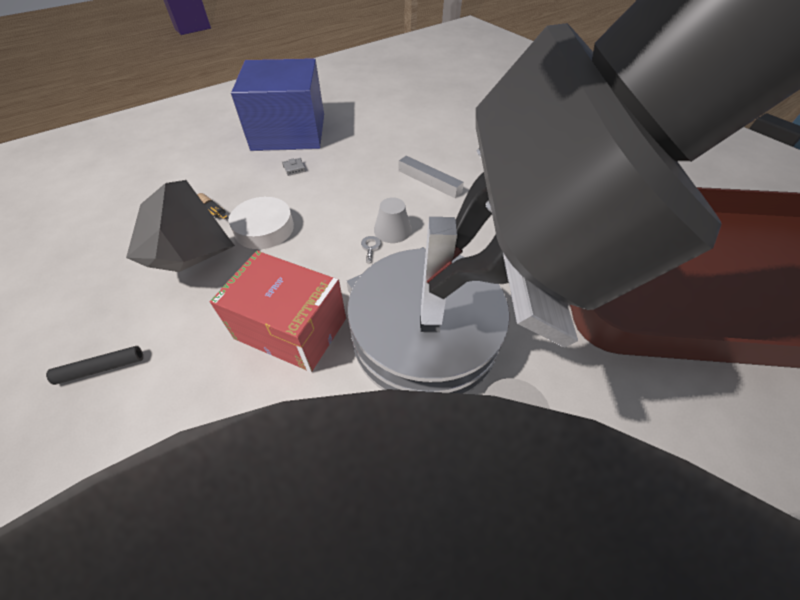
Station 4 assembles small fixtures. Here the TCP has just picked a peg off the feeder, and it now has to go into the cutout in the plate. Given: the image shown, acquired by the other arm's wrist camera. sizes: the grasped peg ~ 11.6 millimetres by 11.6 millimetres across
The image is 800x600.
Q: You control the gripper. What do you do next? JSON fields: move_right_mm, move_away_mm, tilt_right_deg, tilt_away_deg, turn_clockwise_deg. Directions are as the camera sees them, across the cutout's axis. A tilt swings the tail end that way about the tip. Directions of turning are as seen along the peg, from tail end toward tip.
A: {"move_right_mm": 0.0, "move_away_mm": 0.0, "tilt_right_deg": 0, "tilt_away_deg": 0, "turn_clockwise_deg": 0}
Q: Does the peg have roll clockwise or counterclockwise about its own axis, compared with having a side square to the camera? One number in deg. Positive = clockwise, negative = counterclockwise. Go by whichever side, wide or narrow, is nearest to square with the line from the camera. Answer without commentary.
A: -7.5
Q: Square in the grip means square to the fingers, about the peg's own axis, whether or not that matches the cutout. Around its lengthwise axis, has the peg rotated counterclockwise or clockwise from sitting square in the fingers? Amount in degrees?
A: 0.0°
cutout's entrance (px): (430,323)
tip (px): (431,316)
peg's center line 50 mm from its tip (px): (438,254)
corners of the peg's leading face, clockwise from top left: (421,307), (440,308), (441,324), (421,324)
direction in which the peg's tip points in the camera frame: [0.00, 0.59, 0.81]
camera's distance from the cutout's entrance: 22.7 cm
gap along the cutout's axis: 8.1 mm
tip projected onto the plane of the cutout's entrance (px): (430,323)
